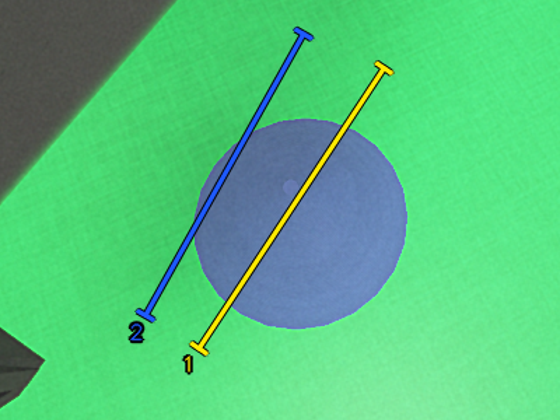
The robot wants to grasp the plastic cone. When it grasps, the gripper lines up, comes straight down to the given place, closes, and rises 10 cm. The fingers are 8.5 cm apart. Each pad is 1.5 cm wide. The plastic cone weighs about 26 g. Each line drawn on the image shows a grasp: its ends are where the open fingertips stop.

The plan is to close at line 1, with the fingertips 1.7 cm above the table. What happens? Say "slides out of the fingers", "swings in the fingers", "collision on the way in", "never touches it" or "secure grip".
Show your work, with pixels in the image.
Open fingertips: (199, 348) and (384, 68)
Way in: clear.
The fingers overlap it by 1.3 cm from their tips.
They meet a corner or a slope.
That's too steep for friction to hold.
Answer: slides out of the fingers
